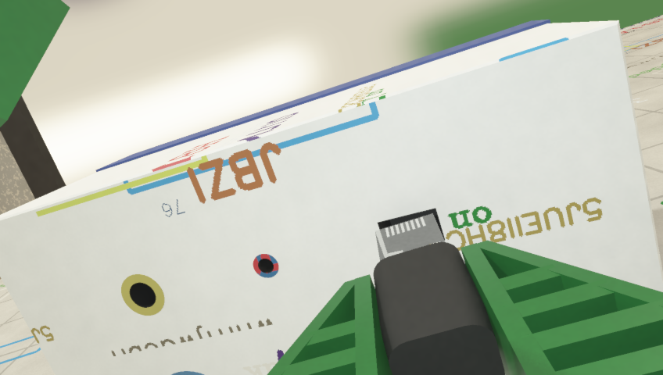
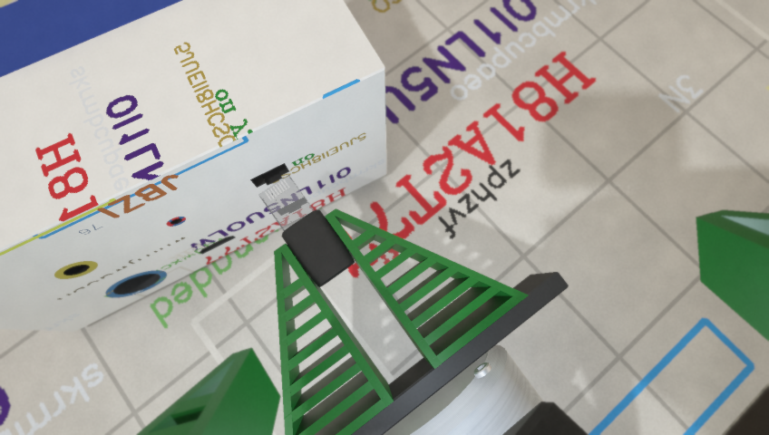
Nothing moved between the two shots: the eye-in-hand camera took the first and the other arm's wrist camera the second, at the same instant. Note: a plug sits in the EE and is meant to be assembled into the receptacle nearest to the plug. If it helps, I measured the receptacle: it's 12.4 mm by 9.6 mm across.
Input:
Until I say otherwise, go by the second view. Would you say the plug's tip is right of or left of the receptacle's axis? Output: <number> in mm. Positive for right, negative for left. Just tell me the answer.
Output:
-0.2
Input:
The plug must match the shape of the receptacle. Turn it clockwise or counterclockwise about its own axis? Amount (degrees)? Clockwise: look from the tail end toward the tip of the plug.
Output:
0°
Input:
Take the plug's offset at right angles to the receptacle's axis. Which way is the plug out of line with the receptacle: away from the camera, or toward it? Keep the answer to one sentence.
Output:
It is out of line toward the camera.
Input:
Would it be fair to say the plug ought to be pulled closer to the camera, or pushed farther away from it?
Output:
pushed
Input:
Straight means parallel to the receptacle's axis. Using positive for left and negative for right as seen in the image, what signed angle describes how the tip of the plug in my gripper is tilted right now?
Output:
8°
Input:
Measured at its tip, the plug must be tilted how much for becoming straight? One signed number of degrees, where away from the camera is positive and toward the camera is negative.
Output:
+7°
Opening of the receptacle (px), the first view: (411, 231)
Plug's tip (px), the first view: (408, 235)
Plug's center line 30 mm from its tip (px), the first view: (438, 340)
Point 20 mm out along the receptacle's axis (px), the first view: (408, 278)
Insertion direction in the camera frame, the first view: [0.18, -0.31, 0.93]
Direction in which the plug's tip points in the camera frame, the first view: [0.01, -0.39, 0.92]
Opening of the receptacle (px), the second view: (270, 175)
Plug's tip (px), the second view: (275, 186)
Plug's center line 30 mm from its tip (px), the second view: (327, 260)
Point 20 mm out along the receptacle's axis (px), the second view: (295, 226)
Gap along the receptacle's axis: 5.1 mm
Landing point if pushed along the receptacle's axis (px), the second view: (269, 174)
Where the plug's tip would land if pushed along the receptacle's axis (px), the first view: (408, 225)
